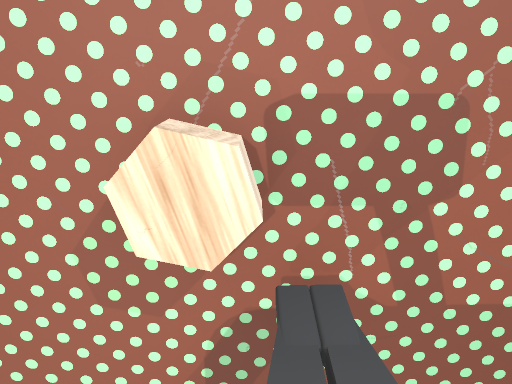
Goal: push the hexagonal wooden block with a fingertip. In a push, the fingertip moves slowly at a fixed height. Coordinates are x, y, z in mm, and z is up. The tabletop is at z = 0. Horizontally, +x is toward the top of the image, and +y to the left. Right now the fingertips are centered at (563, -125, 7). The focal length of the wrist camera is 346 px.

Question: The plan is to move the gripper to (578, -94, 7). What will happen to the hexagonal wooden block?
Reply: It slides, and turns clockwise by about 25° (seen from above).
